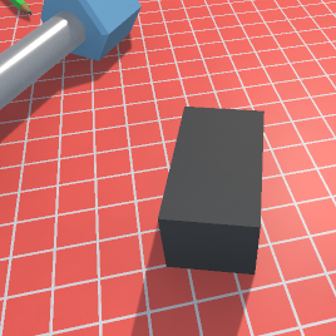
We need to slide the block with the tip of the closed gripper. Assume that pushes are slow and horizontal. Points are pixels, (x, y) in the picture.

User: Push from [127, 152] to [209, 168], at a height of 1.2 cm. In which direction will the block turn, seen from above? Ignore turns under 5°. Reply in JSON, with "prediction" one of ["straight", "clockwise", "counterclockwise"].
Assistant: {"prediction": "clockwise"}
